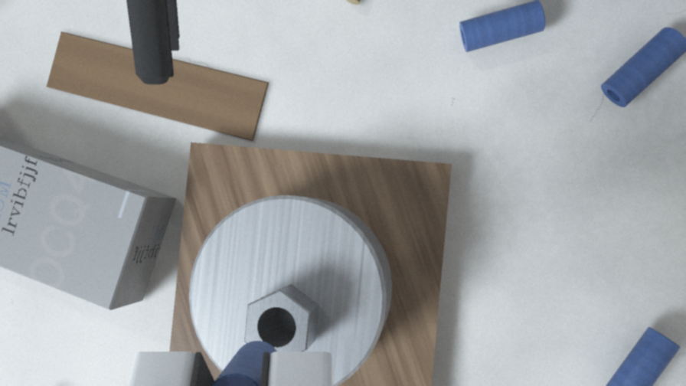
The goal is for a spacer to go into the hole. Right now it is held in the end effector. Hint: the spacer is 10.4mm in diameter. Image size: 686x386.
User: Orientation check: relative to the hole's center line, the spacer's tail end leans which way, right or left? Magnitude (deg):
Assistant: Right, 9°
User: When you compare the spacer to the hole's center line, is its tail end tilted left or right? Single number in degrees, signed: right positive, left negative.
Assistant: 9
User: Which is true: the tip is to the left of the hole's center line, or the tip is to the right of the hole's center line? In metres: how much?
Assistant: Right, 0.0040 m
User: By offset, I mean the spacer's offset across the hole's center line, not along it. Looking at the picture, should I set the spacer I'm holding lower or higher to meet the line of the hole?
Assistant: higher
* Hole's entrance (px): [276, 327]
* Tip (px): [257, 364]
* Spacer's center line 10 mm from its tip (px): [249, 377]
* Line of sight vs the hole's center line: 19°
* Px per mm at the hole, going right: 3.6
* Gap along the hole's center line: 0.0304 m
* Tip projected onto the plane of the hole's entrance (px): [290, 335]
